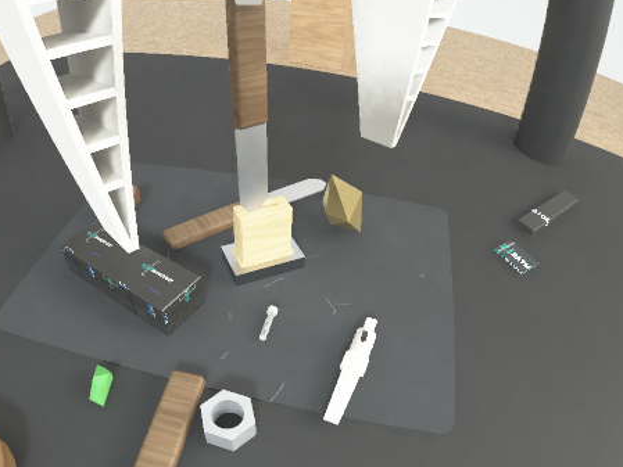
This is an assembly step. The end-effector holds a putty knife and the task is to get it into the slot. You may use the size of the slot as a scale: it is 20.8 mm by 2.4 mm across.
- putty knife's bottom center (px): (254, 210)
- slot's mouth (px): (262, 207)
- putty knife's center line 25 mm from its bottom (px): (252, 176)
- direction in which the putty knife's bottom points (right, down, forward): [0.01, 0.69, 0.72]
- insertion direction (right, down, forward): [-0.02, 0.68, 0.74]
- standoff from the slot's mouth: 0.2 mm
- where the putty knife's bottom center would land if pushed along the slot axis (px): (254, 210)
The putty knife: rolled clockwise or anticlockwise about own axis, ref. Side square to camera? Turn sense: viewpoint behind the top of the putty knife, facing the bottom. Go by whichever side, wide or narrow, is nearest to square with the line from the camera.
anticlockwise
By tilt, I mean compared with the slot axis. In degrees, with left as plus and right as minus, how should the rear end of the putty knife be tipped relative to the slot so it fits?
-2°
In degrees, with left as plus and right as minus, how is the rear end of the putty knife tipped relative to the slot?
+2°
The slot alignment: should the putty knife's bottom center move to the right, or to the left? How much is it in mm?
5.0 mm right
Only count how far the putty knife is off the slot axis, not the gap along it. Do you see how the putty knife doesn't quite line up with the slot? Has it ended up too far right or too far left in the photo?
It's ended up too far left.
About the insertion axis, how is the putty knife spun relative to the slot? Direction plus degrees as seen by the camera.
CCW 9°
